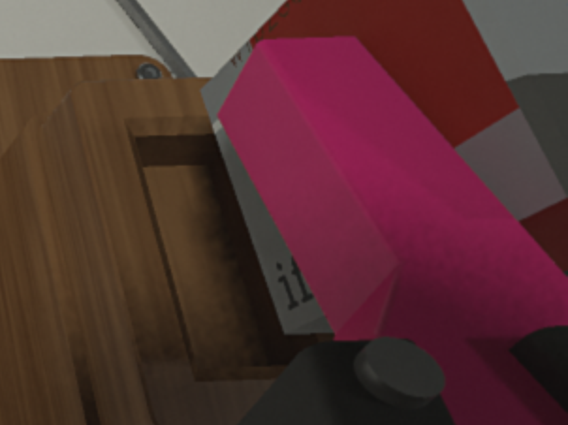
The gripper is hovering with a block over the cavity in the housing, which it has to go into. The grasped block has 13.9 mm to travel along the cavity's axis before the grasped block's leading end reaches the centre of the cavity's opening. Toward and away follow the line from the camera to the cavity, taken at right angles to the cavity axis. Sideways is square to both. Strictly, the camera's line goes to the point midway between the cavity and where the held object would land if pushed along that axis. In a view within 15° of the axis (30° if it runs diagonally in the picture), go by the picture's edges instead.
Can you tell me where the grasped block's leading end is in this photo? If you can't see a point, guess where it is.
(297, 205)
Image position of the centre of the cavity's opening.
(232, 239)
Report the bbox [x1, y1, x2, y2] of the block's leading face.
[206, 96, 400, 327]
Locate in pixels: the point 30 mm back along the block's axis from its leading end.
(490, 72)
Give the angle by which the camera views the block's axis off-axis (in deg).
40 degrees
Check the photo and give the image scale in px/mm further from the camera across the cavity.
6.6
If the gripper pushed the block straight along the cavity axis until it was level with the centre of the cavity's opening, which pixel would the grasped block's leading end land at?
(234, 243)
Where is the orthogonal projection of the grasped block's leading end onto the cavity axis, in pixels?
(295, 200)
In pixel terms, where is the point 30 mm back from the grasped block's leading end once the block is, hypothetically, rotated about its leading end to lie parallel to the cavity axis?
(499, 83)
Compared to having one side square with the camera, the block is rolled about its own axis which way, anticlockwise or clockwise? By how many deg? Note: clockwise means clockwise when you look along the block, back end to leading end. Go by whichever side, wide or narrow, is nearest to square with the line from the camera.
clockwise, 30 degrees
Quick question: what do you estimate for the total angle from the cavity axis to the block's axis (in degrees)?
2 degrees
